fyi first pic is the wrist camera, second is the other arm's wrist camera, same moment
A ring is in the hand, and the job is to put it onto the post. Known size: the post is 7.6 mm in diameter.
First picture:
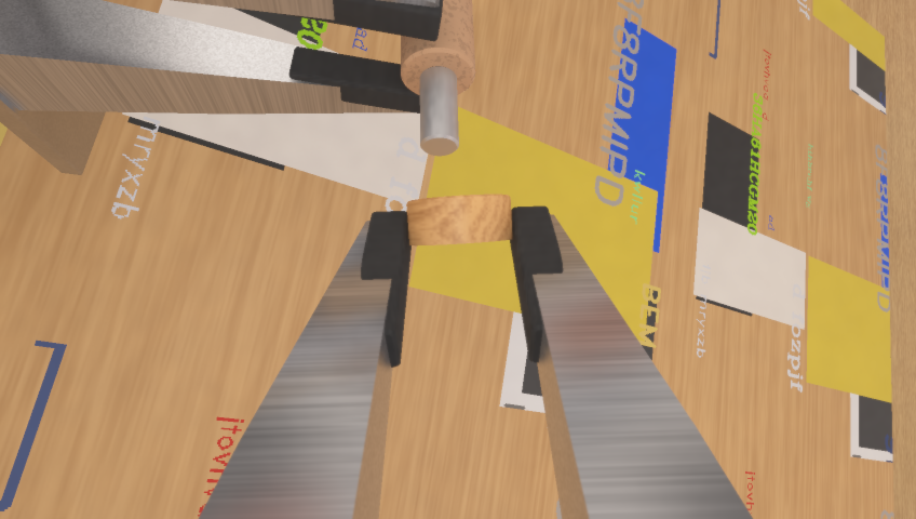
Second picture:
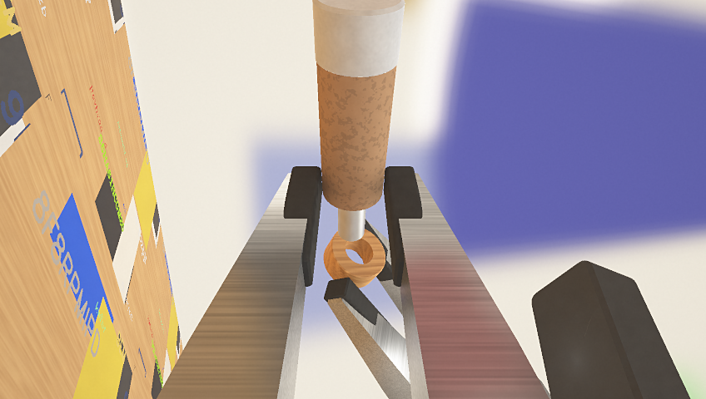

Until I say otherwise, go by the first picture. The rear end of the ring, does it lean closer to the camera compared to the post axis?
No
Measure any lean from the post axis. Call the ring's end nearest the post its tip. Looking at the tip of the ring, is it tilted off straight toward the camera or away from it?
Toward
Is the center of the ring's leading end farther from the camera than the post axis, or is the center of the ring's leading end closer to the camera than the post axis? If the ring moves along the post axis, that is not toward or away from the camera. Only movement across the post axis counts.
Closer
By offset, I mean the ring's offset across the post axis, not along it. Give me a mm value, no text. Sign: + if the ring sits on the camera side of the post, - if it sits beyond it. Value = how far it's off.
2.4
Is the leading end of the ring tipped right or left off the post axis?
Left
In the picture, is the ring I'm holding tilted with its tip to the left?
Yes
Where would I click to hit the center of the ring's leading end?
(458, 198)
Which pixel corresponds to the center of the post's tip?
(439, 147)
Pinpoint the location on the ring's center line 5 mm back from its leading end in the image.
(460, 226)
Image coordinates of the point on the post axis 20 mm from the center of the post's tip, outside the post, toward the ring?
(441, 244)
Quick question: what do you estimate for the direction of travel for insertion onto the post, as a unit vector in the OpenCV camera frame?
[-0.03, -0.95, 0.31]
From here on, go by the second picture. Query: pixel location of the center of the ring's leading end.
(359, 250)
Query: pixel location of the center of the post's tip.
(351, 232)
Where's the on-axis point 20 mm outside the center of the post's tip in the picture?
(349, 271)
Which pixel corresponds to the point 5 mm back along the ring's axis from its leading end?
(353, 257)
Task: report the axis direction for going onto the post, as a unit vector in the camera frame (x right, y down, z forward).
[0.02, -0.71, -0.70]
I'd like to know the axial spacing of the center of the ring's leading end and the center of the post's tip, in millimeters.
12.2 mm
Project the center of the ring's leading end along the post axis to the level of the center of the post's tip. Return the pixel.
(360, 225)
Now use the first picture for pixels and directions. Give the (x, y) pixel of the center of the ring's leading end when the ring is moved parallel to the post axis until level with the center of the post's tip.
(456, 140)
